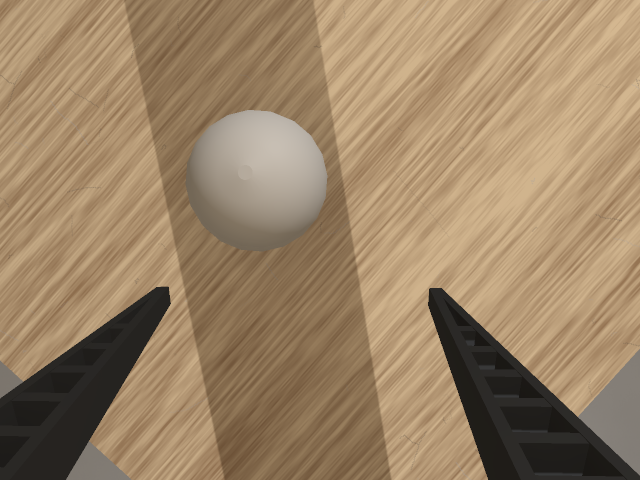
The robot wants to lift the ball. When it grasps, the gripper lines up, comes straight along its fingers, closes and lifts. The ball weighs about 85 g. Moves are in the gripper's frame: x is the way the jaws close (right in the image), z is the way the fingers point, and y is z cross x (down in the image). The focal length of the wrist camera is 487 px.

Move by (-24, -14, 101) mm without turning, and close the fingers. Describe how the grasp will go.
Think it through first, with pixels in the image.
Open fingertips: (182, 173) and (339, 172)
Their height above the table: 28 mm
Way in: clear.
The fingers overlap it by 38 mm from their tips.
Width at the pads: 64 mm
Once gripped, the pads press on it head-on.
Weight: about 85 g
Center of mass: (257, 181)
The pads can hold that.
Answer: It's held firmly, and lifts cleanly.

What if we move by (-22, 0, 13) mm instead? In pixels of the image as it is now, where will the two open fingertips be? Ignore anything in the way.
(115, 275) and (351, 276)

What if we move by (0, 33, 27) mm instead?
(203, 343) and (408, 344)
